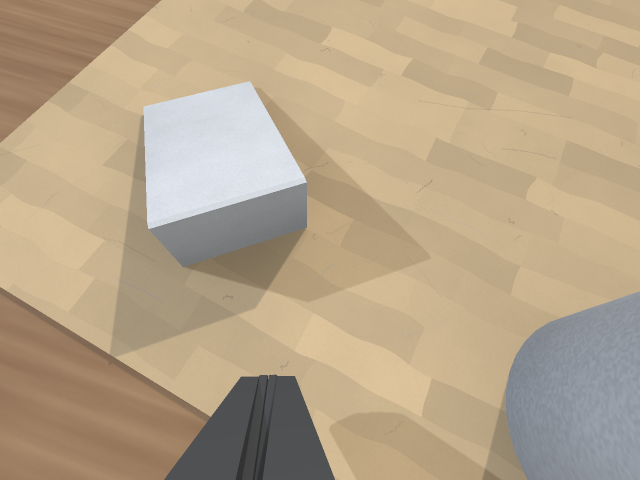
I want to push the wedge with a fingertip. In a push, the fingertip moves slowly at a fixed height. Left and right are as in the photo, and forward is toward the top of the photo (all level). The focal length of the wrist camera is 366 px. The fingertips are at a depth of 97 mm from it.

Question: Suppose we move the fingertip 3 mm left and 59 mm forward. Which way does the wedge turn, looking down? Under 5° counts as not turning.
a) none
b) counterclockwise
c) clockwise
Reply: b
